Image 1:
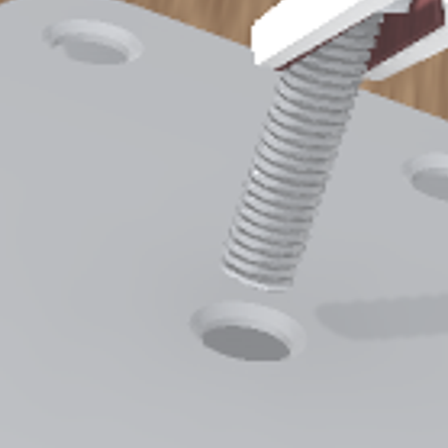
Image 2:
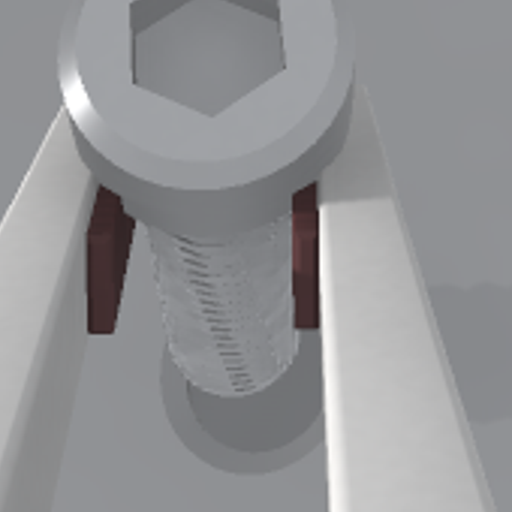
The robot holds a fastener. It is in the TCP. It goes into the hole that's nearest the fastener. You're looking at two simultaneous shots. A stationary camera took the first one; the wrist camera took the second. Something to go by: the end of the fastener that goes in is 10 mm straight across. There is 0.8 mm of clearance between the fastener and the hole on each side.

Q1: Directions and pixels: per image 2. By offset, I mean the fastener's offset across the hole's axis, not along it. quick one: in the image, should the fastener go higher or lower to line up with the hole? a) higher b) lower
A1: b

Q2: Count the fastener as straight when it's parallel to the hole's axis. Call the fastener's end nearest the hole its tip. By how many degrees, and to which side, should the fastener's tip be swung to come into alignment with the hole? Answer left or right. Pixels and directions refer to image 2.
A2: 10.5 degrees, right

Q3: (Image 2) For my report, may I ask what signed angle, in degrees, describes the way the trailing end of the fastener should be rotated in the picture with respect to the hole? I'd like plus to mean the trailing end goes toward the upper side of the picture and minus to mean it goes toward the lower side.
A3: -3.4°
